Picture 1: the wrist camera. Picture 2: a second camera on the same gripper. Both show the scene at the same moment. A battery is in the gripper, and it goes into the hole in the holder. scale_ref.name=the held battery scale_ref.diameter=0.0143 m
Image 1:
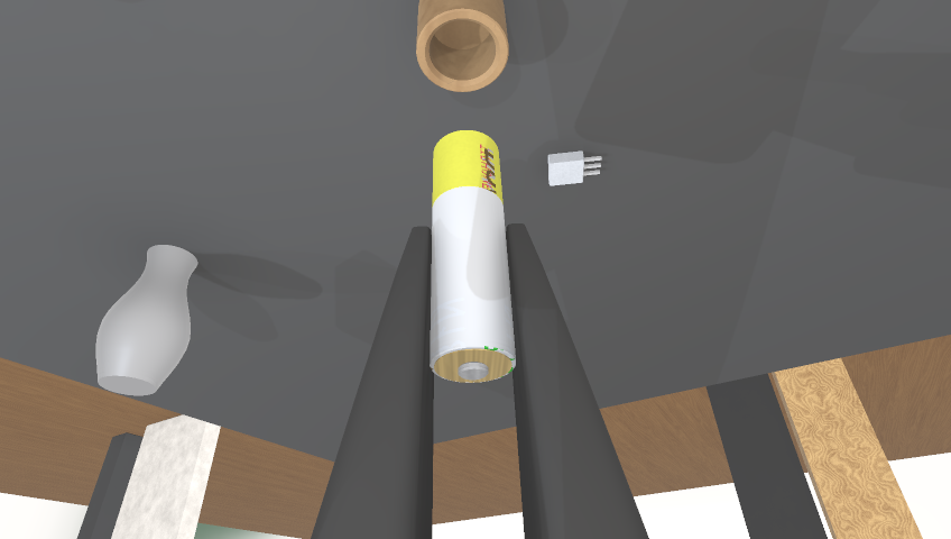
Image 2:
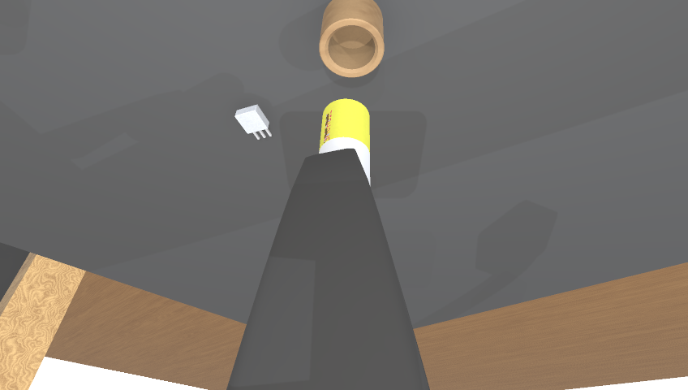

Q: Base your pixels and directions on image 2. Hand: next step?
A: It's lined up and straight, so push it straight in.
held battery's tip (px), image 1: x=466, y=154
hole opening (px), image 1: x=462, y=54
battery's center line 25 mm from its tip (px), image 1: x=469, y=246
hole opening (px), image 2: x=351, y=50
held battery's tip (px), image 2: x=346, y=116
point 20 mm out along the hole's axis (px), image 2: x=350, y=85
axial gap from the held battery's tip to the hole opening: 35.2 mm
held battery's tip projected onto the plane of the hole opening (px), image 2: x=349, y=51
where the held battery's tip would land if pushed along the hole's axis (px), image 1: x=463, y=57
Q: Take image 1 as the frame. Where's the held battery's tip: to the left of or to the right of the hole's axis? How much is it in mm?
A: 0.1 mm right
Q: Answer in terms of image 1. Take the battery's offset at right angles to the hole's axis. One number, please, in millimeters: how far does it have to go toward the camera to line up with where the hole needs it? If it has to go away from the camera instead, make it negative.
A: +0.8 mm
